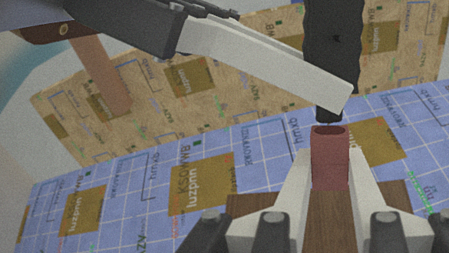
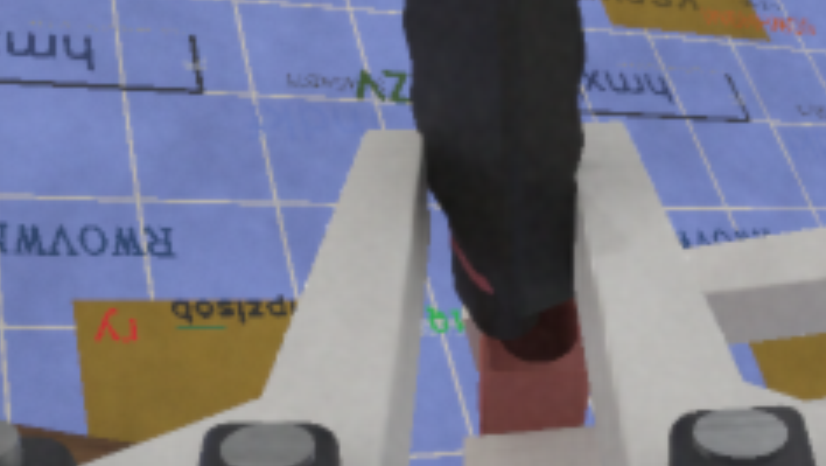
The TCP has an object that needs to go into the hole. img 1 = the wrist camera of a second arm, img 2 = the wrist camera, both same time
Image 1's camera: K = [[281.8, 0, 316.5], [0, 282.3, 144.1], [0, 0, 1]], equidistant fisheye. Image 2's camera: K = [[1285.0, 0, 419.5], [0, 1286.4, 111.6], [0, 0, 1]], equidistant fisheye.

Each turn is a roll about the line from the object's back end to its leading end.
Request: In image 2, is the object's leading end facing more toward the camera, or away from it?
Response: Away
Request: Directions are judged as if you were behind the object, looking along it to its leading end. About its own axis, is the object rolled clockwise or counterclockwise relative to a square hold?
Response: Counterclockwise
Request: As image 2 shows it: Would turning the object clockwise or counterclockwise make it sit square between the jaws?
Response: Clockwise
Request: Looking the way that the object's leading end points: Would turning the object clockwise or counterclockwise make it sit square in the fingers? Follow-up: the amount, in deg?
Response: 24 degrees clockwise
